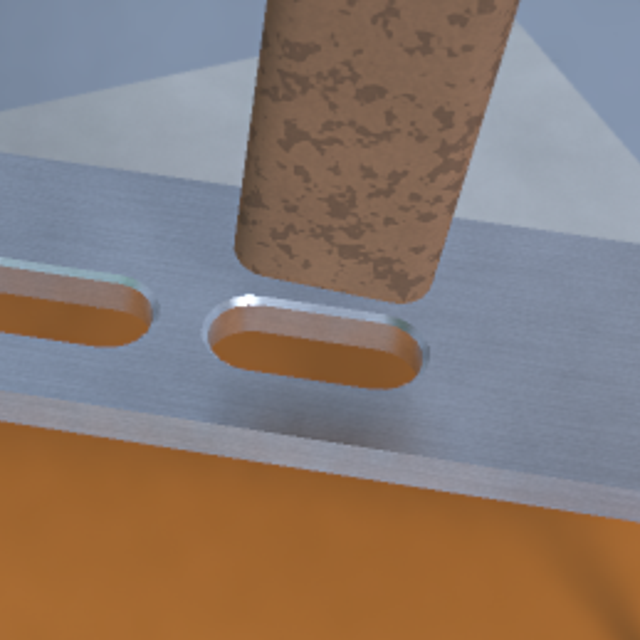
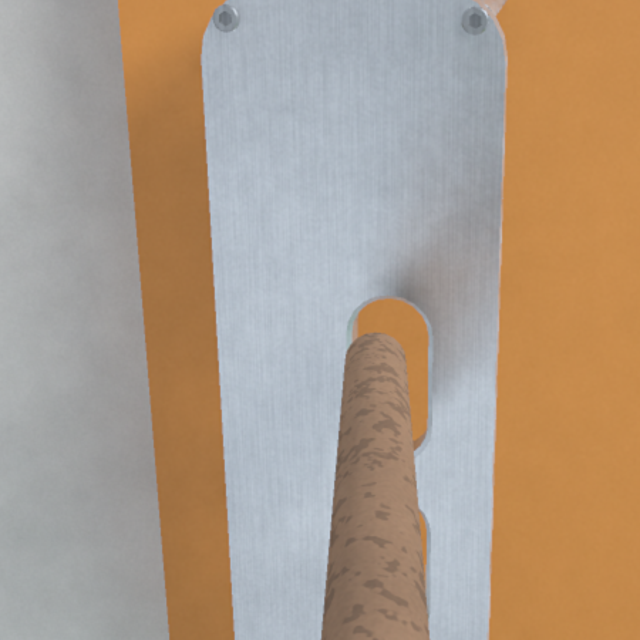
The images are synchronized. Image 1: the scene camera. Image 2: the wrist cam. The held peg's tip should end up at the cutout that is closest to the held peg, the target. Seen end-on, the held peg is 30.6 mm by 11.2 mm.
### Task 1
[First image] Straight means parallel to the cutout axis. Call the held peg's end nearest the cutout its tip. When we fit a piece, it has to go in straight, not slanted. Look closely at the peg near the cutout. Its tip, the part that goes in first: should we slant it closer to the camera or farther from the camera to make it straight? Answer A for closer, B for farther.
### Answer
A
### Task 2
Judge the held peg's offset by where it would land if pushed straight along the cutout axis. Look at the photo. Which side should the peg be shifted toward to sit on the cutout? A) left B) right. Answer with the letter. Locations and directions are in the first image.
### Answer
A
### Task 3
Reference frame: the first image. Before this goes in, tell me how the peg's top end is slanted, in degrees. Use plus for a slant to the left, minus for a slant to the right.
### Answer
-4°
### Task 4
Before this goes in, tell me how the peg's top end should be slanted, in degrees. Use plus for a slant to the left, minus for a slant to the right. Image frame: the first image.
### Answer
+4°
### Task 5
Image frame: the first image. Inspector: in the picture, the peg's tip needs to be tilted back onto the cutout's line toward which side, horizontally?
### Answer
Right
